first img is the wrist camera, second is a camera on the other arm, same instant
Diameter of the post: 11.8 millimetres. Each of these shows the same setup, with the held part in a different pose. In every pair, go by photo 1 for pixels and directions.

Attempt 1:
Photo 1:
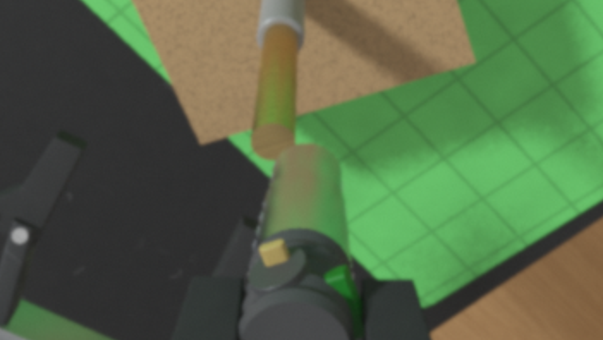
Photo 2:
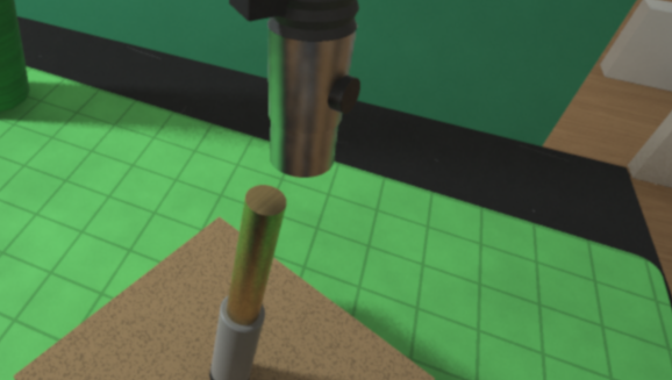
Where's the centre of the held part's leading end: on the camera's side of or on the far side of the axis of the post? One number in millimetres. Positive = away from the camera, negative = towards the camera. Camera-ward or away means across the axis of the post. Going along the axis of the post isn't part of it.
0.0
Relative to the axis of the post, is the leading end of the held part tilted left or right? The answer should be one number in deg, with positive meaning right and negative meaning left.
2
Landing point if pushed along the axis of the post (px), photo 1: (307, 143)

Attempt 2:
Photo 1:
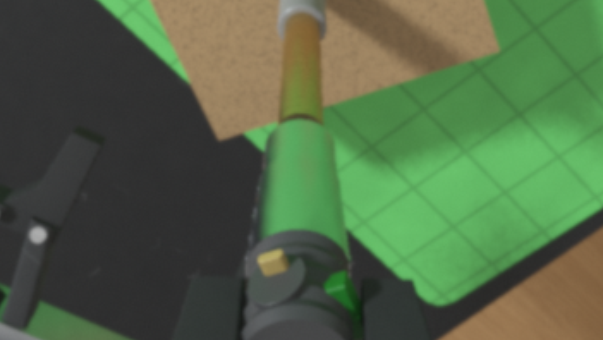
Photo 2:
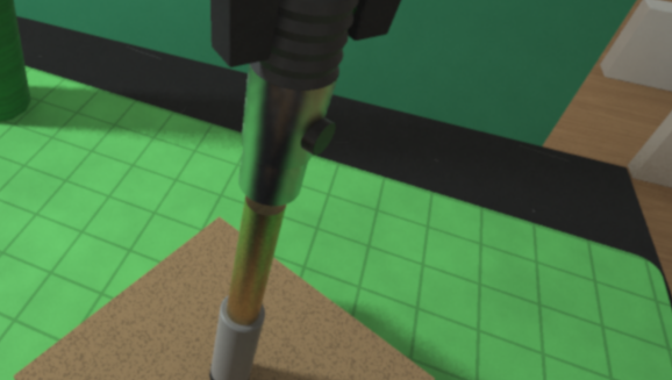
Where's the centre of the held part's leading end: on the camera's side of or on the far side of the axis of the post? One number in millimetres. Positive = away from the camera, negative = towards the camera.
0.0
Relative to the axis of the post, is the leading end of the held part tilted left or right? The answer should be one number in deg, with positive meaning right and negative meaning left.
0
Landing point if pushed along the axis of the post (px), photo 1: (300, 132)

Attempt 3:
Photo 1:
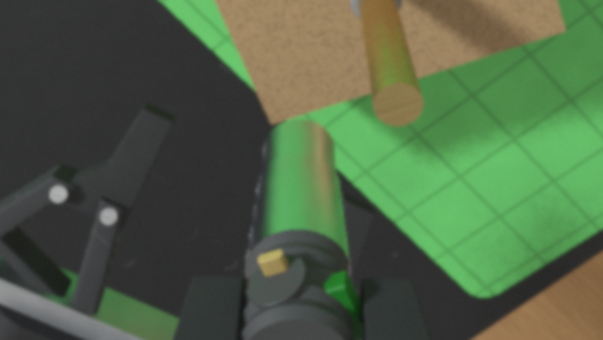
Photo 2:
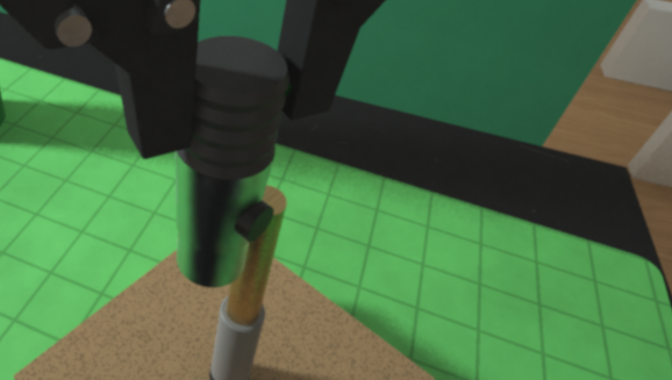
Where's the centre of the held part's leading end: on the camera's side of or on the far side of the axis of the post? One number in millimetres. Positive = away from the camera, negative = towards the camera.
10.0
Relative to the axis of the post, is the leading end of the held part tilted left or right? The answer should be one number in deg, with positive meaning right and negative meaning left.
0
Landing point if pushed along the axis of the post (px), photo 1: (299, 148)
